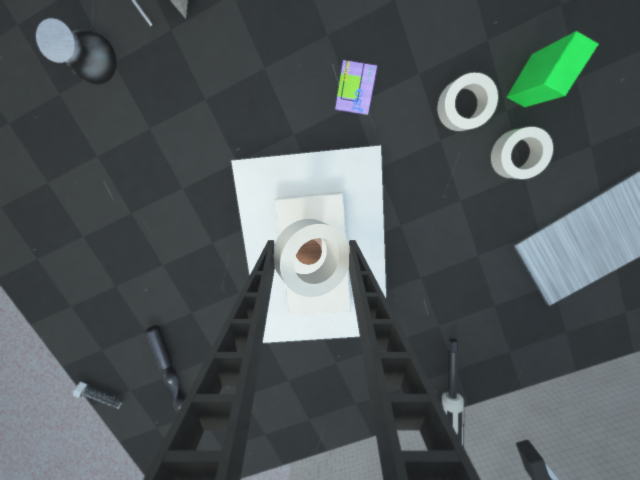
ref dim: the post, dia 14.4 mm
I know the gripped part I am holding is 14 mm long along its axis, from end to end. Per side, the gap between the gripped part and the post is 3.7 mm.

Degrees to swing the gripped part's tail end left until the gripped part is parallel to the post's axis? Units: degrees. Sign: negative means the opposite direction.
+23.0
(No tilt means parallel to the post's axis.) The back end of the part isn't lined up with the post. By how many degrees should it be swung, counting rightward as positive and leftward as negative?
-23.0°
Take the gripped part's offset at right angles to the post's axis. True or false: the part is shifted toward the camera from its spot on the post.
True
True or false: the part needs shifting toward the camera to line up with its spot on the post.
False
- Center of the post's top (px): (308, 252)
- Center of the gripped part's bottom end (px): (306, 253)
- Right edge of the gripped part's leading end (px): (337, 255)
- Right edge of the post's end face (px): (321, 254)
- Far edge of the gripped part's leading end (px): (302, 286)
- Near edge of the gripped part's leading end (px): (311, 218)
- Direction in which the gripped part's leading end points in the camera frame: [-0.37, -0.24, 0.90]
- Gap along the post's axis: 10 mm
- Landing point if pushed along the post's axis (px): (307, 247)
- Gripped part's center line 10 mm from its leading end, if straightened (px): (305, 259)
